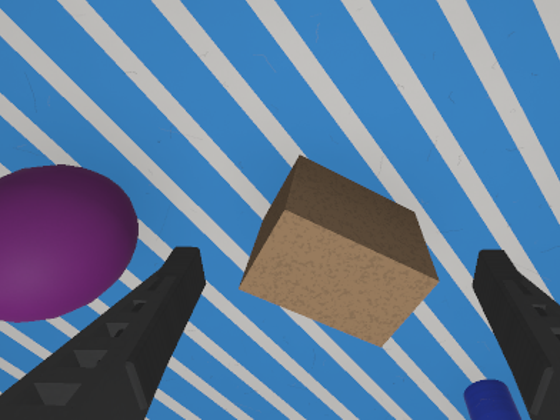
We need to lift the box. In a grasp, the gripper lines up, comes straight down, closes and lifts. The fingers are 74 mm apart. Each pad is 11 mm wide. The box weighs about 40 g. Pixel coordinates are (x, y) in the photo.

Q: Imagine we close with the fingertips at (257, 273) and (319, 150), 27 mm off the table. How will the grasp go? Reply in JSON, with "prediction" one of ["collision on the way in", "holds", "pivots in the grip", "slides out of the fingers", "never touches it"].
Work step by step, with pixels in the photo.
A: Way in: clear.
The fingers overlap it by 23 mm from their tips.
Width at the pads: 45 mm
Once gripped, the pads press on it head-on.
Weight: about 40 g
Center of mass: (338, 245), 30 mm horizontally from the middle of where it's gripped
The pads can hold that.
Answer: {"prediction": "holds"}
